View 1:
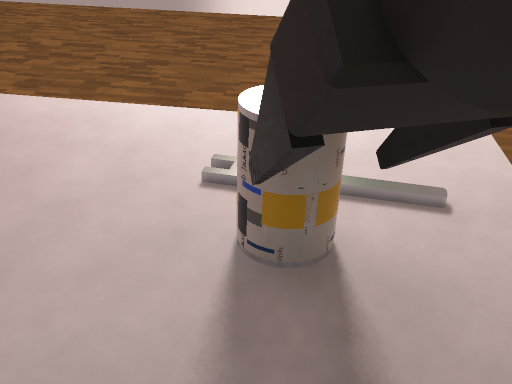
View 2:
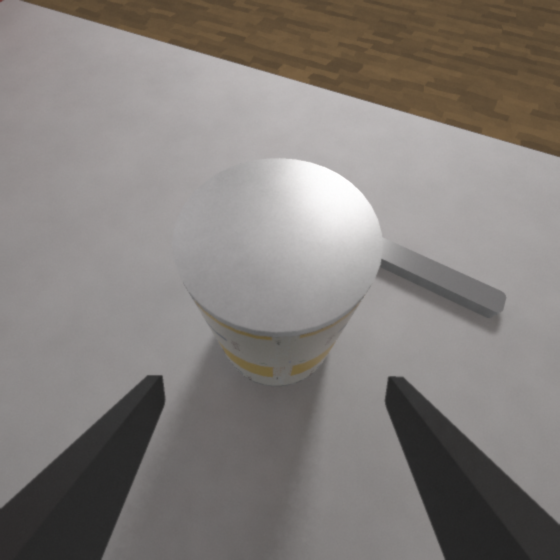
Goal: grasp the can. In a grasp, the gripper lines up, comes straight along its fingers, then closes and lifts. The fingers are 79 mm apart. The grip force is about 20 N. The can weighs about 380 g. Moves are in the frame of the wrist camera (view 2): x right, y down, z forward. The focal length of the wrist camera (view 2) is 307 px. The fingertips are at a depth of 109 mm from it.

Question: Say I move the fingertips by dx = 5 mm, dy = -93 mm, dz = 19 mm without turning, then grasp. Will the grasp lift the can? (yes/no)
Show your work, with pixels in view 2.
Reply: Open fingertips: (193, 149) and (382, 151)
Their height above the table: 110 mm
Way in: clear.
The fingers overlap it by 7 mm from their tips.
They meet a corner or a slope.
That's too steep for friction to hold.
Answer: no

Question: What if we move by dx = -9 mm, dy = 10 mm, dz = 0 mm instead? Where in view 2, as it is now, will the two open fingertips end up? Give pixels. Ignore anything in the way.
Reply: (137, 415) and (359, 416)

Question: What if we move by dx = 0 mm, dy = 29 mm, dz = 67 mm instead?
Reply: (208, 396) and (345, 397)
